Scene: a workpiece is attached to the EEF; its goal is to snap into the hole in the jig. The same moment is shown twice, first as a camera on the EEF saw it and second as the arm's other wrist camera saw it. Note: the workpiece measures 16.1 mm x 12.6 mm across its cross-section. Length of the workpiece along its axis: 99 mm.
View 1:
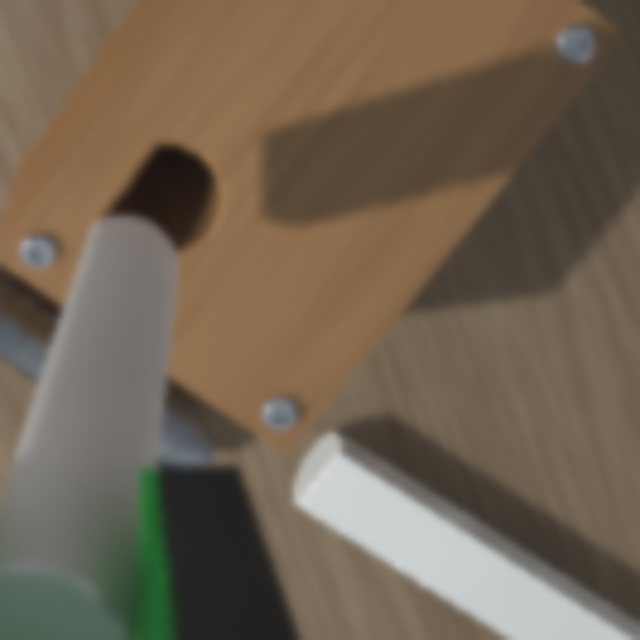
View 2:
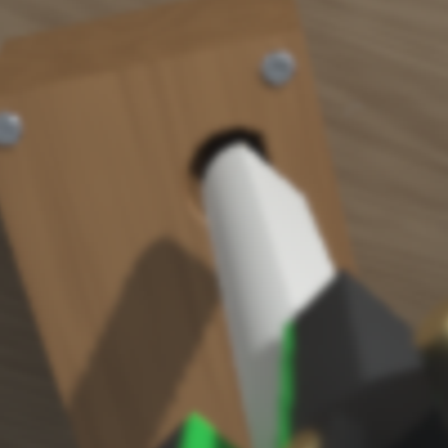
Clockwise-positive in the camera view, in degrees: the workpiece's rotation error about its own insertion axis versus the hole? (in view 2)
-34.5°
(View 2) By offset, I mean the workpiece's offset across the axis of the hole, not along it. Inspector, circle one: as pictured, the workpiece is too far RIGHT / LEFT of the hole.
Right
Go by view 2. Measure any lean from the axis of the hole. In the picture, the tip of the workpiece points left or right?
left
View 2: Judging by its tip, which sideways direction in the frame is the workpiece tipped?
Left
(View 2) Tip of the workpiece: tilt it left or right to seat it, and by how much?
Right by 4.0°
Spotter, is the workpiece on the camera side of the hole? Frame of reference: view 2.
Yes
